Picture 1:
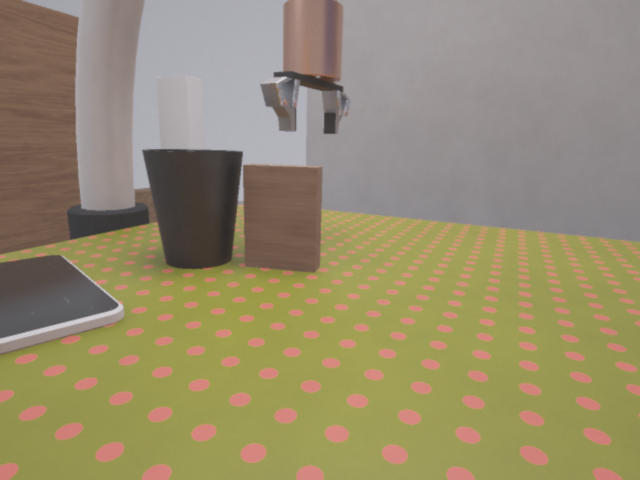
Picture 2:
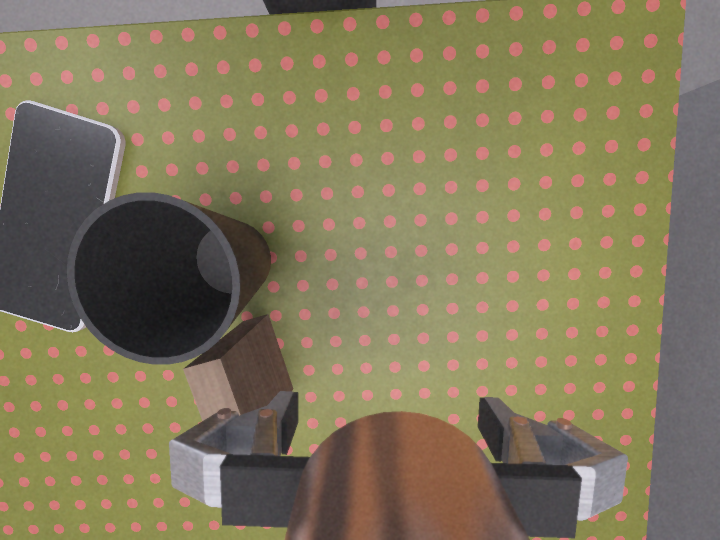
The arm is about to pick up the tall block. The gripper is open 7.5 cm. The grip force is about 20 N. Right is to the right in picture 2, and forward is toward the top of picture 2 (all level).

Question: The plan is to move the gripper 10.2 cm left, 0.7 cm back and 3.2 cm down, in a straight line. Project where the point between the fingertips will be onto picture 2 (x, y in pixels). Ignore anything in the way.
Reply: [187, 387]

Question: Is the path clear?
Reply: Yes.

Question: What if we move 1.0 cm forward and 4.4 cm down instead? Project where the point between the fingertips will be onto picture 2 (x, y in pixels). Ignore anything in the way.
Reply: [383, 348]

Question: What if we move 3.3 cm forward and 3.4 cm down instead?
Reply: [384, 312]

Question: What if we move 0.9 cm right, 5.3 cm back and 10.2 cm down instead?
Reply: [391, 403]

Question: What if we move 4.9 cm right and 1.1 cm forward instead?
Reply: [508, 386]
